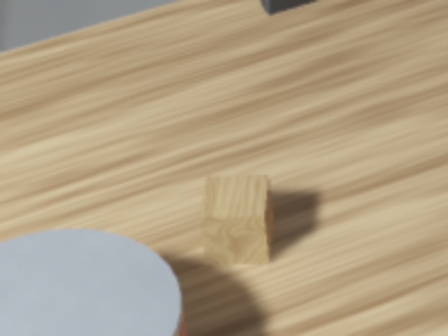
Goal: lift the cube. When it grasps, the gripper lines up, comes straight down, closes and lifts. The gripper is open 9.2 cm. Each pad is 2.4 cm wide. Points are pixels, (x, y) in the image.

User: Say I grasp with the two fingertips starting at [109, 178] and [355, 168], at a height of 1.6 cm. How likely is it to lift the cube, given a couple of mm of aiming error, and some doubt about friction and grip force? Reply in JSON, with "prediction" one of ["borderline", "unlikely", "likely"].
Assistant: {"prediction": "borderline"}
